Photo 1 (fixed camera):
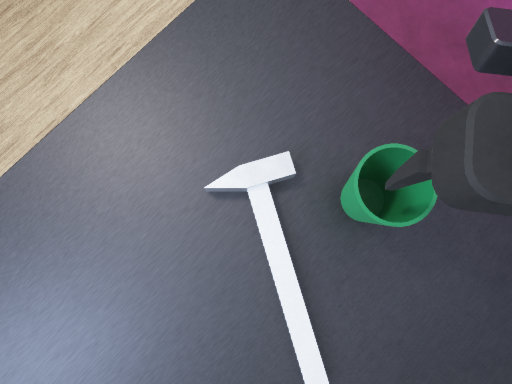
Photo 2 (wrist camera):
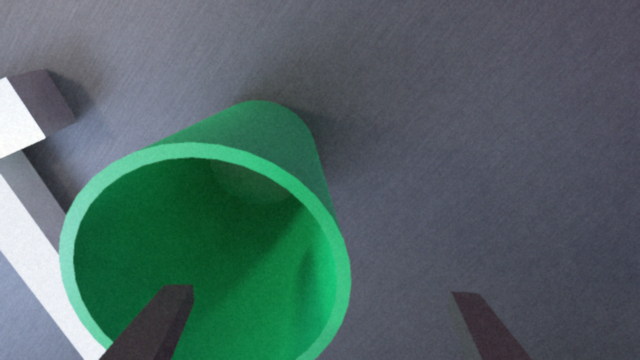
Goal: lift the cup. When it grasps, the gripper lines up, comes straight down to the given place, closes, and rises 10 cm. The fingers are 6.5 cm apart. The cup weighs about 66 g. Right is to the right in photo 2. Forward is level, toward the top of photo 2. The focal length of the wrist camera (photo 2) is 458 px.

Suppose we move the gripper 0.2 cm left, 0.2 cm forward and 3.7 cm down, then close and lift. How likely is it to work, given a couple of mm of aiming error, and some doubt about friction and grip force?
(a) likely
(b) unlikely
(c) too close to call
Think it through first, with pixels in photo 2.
Open fingertips: (218, 219) and (416, 224)
Their height above the table: 6.4 cm
Way in: clear.
The fingers overlap it by 3.7 cm from their tips.
Width at the pads: 0.5 cm
Once gripped, the pads press on it about 5° from head-on.
Weight: about 66 g
Center of mass: (241, 198), 3.3 cm horizontally from the middle of where it's gripped
The pads can hold that.
Answer: a

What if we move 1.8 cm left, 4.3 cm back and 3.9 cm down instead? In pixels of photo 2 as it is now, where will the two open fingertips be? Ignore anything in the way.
(185, 328) and (361, 333)

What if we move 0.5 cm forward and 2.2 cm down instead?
(212, 235) and (432, 241)
